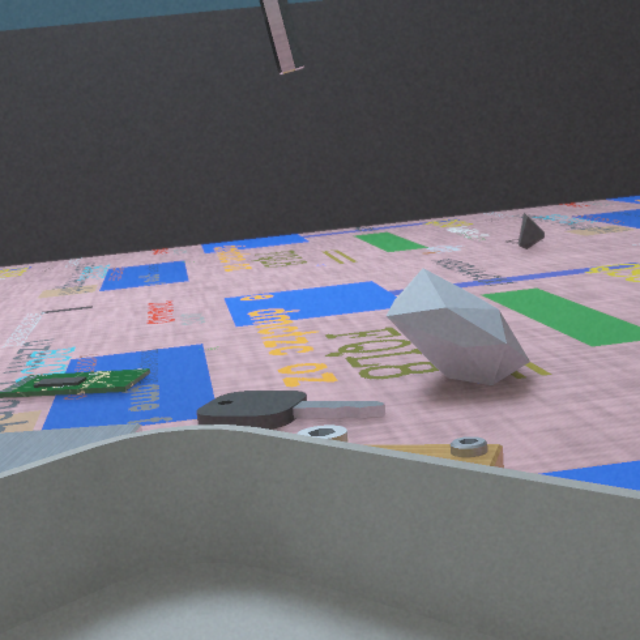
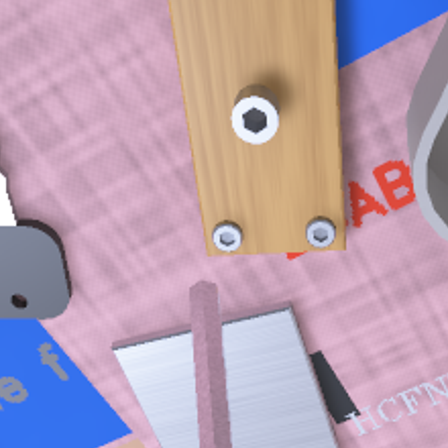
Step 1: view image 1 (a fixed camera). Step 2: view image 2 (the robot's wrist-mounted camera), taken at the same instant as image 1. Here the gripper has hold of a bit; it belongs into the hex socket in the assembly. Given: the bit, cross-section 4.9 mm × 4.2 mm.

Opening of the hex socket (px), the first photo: (321, 432)
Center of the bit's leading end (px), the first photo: (292, 71)
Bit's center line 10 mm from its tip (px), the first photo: (276, 12)
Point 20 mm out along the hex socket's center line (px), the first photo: (311, 326)
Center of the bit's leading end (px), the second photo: (204, 291)
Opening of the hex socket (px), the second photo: (254, 120)
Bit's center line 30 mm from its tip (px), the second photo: (215, 432)
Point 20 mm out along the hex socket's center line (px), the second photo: (248, 163)
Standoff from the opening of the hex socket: 64.6 mm
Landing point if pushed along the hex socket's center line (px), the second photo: (234, 123)
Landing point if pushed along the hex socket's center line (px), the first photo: (325, 426)
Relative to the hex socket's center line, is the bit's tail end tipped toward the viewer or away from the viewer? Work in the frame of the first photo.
Toward
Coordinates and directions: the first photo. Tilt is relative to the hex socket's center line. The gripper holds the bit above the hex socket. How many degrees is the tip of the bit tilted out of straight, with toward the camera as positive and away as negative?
-5°
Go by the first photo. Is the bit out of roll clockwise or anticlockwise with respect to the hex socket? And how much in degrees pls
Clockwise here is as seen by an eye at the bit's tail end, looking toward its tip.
Anticlockwise, 3°
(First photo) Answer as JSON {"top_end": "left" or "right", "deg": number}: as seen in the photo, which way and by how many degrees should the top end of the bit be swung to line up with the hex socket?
{"top_end": "right", "deg": 10}
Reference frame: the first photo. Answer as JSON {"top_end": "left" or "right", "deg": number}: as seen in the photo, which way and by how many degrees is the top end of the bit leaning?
{"top_end": "left", "deg": 10}
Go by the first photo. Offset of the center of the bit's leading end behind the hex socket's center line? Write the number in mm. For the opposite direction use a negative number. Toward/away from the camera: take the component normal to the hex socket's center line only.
4.1
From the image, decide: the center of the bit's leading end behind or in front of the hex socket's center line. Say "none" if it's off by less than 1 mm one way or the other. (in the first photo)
Behind
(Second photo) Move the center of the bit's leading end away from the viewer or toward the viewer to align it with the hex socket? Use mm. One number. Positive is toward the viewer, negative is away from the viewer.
1.6
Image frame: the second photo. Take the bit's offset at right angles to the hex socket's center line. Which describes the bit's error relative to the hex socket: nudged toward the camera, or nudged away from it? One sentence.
It's nudged away from the camera.
